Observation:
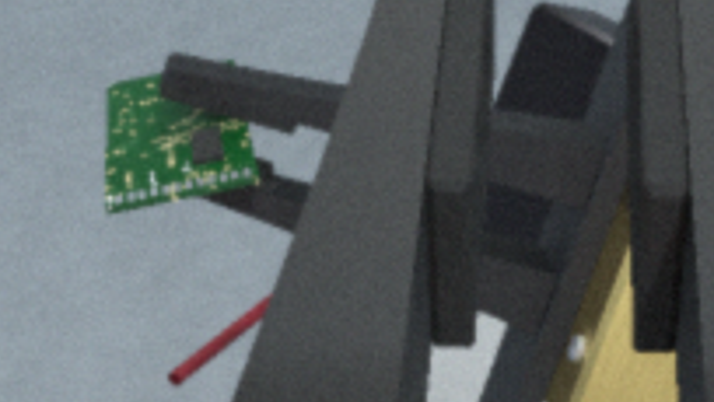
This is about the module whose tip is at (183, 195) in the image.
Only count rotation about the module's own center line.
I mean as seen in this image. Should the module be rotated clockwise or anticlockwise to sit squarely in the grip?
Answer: clockwise

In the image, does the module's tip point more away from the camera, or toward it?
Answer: toward
